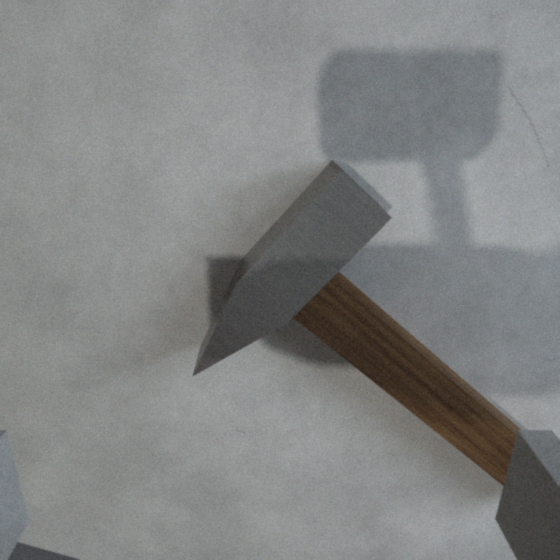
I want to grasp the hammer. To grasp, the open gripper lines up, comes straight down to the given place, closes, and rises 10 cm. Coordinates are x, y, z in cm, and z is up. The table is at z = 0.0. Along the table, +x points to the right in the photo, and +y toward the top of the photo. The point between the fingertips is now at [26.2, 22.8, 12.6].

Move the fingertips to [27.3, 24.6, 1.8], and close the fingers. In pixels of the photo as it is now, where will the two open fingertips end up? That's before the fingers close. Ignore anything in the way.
[172, 234] and [416, 237]

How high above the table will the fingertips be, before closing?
1.8 cm

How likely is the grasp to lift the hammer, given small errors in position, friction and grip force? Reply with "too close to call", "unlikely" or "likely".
likely
